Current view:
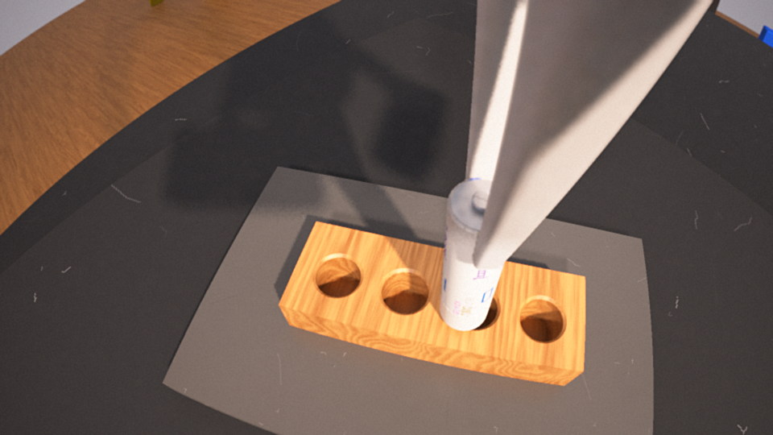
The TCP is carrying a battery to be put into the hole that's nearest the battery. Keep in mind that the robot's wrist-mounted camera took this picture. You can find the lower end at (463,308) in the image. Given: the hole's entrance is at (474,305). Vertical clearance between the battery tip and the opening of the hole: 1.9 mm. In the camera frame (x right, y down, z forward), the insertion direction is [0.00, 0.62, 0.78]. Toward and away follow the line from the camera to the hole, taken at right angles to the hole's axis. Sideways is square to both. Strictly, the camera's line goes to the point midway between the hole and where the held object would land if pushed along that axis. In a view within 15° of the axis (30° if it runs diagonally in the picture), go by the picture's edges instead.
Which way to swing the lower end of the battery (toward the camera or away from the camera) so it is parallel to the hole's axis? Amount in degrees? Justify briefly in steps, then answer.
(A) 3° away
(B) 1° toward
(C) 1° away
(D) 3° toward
Lower end at (463,308)
50 mm back along its center line: (483,203)
If it were straight, that would be at (500,197)
The difference has a component of 10.2 px toward the camera
At about 3.75 px/mm, that's 10.2 / 3.75 = 2.7 mm
Its top leans asin(2.7 / 50) = 3° that way, so its lower end points away from the camera
Answer: D
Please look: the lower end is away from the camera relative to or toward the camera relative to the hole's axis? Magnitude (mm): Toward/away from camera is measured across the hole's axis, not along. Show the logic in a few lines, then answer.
Lower end at (463,308), hole at (474,305)
Gap along the axis ≈ 1.9 mm
Pushed straight in, it lands at (462,311)
Its miss has a component of 9.6 px toward the camera
Scale that way ≈ 2.92 px/mm
Offset = 9.6 / 2.92 = 3.3 mm
Answer: 3.3 mm toward
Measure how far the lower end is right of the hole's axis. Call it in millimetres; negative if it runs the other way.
-2.9
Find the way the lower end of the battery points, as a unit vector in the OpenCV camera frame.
[0.07, 0.60, 0.80]
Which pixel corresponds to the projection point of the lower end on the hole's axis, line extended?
(475,303)
